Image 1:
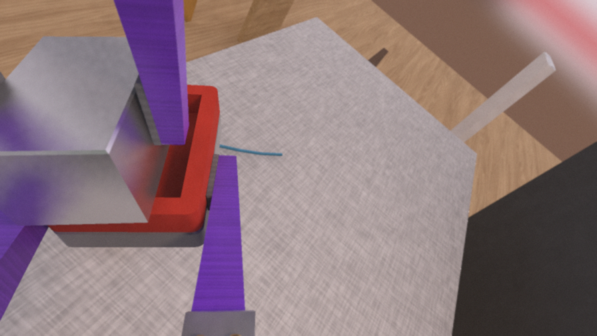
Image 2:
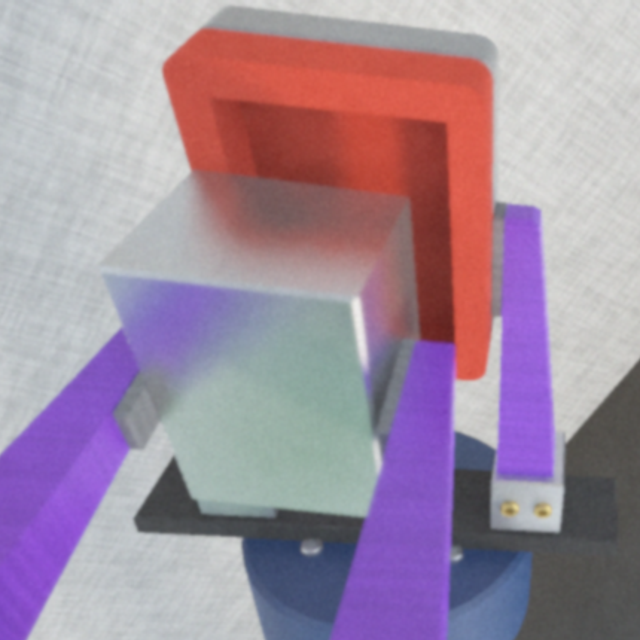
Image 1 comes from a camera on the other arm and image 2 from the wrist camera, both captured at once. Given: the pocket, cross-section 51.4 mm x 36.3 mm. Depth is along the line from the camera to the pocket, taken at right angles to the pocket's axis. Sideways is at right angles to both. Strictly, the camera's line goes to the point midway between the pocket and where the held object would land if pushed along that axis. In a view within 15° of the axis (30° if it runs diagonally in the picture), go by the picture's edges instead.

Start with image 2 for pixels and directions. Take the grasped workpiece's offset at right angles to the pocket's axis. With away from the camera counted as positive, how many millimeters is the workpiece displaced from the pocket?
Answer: 13 mm

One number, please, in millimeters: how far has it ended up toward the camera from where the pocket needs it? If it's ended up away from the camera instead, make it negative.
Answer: -13 mm

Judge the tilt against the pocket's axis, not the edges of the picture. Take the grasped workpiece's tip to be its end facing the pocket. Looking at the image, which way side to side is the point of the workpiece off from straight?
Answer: Right

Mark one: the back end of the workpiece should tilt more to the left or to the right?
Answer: right

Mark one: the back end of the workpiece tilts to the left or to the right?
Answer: left
